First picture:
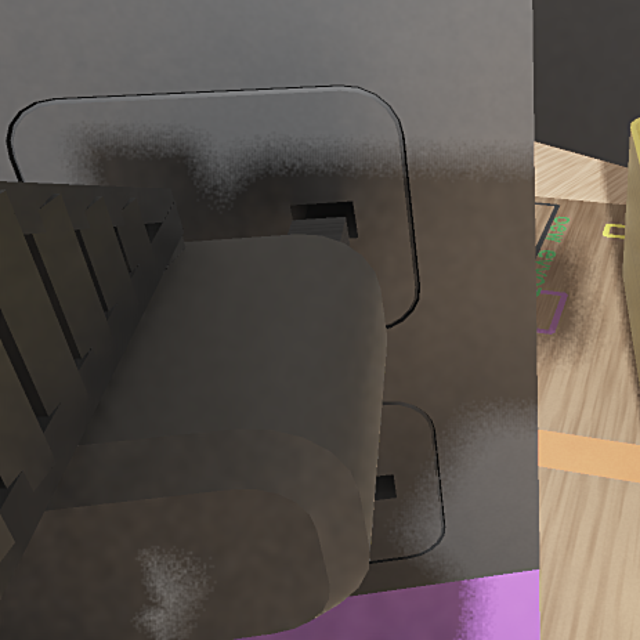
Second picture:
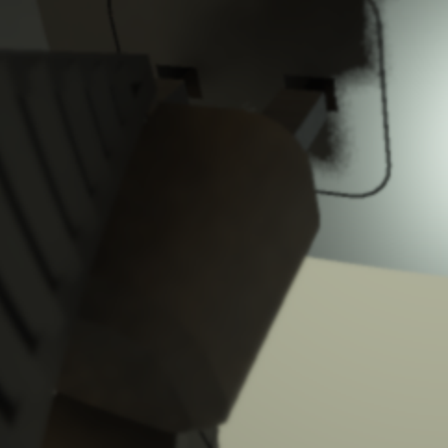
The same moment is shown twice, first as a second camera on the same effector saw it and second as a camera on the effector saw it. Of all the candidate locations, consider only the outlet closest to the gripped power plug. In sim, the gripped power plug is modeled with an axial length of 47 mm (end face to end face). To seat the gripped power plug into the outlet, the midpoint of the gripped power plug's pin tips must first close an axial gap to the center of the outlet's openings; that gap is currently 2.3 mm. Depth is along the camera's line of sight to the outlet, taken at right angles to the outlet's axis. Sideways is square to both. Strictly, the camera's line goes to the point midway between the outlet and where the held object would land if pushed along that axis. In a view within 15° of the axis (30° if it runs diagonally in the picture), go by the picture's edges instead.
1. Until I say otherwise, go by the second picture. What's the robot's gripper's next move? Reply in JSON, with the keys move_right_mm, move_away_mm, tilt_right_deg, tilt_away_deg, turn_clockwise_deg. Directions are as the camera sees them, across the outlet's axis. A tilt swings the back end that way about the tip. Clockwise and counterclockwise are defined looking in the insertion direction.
{"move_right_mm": 0.0, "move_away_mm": 0.0, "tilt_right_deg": 0, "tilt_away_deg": 0, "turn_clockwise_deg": 0}

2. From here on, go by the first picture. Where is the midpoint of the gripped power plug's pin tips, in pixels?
(229, 237)

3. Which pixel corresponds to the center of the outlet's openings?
(233, 228)

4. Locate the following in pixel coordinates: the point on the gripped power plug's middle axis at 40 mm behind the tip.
(97, 502)

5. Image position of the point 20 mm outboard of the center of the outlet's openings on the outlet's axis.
(188, 323)

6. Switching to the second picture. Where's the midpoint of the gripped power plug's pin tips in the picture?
(234, 95)

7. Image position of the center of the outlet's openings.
(241, 87)

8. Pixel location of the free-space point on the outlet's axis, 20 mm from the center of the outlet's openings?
(171, 166)

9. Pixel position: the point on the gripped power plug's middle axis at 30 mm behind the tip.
(119, 230)

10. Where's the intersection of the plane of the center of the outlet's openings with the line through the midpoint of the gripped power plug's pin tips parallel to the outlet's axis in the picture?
(241, 87)

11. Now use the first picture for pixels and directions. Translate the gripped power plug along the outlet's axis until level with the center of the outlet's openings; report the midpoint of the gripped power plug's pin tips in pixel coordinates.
(233, 228)
